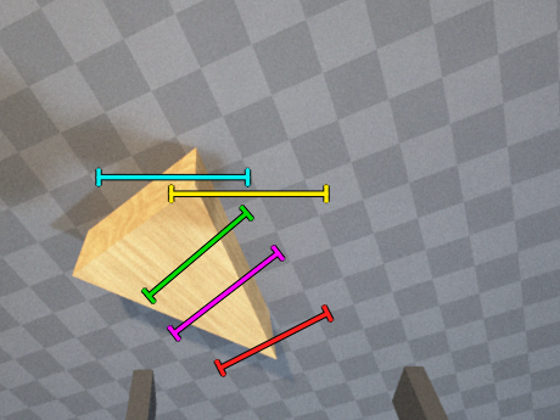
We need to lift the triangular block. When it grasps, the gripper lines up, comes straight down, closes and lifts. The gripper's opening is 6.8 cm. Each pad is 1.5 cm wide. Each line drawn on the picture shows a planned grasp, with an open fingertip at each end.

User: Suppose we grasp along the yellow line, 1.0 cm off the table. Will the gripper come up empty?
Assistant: Yes.
